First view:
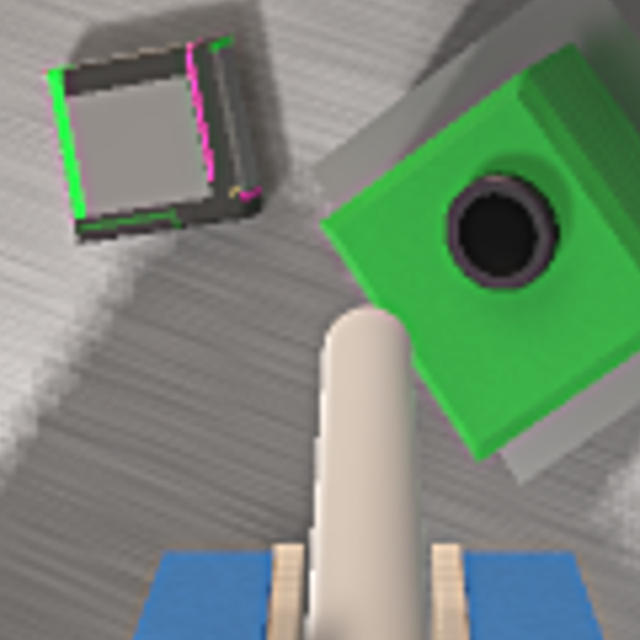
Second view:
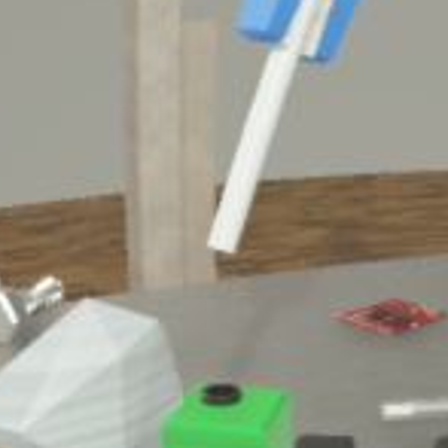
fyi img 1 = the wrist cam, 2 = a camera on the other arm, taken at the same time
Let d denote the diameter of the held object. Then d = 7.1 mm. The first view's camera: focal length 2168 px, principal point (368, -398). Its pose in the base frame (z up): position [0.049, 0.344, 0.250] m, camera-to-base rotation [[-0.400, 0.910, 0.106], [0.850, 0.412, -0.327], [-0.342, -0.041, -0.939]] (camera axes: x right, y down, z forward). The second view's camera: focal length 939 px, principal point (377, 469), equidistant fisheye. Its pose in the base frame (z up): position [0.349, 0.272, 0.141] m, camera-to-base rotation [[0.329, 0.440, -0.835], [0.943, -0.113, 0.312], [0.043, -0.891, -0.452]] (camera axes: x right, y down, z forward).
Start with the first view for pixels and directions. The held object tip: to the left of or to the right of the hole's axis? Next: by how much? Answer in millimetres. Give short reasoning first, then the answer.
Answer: Tip at (368, 351), hole at (497, 235)
Gap along the axis ≈ 38.2 mm
Pushed straight in, it lands at (503, 239)
Its miss has a component of 6.1 px to the right
Scale that way ≈ 10.0 px/mm
Offset = 6.1 / 10.0 = 0.6 mm
Answer: 0.6 mm right
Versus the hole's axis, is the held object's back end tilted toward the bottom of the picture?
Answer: yes
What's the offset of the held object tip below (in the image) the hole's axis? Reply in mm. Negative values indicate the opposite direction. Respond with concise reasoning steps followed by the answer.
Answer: Tip at (368, 351), hole at (497, 235)
Gap along the axis ≈ 38.2 mm
Pushed straight in, it lands at (503, 239)
Its miss has a component of 3.7 px toward the bottom of the picture
Scale that way ≈ 10.49 px/mm
Offset = 3.7 / 10.49 = 0.4 mm
Answer: 0.4
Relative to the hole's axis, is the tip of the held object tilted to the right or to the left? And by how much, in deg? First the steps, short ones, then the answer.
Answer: Tip at (368, 351)
30 mm back along its center line: (368, 508)
If it were straight, that would be at (214, 478)
The difference has a component of 144.3 px to the right
At about 14.09 px/mm, that's 144.3 / 14.09 = 10.2 mm
Its back end leans asin(10.2 / 30) = 20° that way, so its tip points to the left
Answer: 20 deg left
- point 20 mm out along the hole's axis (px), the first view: (432, 288)
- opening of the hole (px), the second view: (220, 390)
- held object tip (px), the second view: (221, 249)
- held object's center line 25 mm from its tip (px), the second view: (251, 153)
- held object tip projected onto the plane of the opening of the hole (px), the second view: (223, 390)
